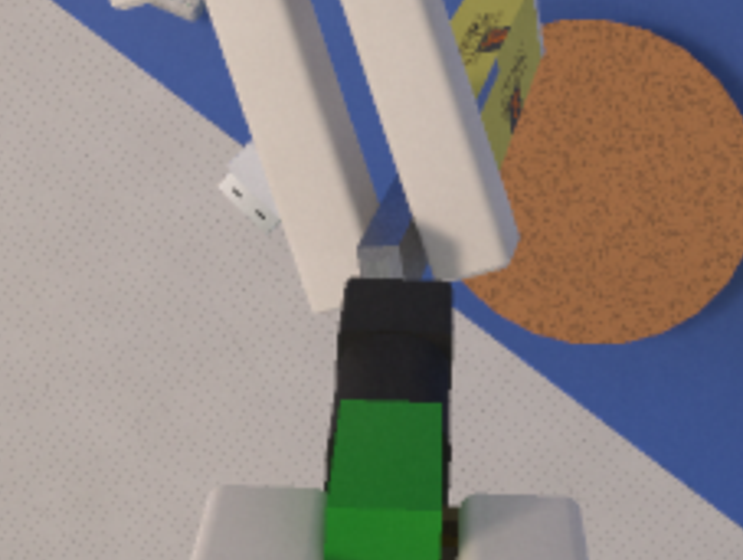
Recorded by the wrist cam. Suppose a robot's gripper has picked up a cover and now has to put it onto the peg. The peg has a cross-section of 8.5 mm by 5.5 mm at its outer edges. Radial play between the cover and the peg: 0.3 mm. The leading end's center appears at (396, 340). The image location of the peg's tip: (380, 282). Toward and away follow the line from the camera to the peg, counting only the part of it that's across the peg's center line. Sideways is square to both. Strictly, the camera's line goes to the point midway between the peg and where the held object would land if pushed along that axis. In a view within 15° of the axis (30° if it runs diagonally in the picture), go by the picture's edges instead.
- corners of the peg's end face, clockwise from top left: (365, 262), (387, 260), (394, 303), (372, 305)
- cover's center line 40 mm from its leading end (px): (383, 543)
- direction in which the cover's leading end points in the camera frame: [-0.04, -0.19, 0.98]
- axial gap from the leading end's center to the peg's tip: 0.0159 m
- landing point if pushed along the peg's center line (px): (421, 280)
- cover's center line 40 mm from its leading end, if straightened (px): (306, 552)
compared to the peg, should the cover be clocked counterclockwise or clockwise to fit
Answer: counterclockwise
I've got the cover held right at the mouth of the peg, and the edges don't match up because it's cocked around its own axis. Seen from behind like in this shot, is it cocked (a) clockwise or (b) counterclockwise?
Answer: a
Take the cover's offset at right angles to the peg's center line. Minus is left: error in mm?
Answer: 4.6 mm
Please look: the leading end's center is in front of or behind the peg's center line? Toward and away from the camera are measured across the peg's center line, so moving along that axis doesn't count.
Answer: in front
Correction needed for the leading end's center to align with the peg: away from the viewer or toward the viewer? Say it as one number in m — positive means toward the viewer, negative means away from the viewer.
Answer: -0.0028
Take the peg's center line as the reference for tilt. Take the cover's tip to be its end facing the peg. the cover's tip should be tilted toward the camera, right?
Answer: yes
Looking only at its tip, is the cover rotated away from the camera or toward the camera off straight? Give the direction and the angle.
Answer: Away from the camera, 5°
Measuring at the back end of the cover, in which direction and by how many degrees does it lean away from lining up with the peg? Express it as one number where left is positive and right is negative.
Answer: -8°
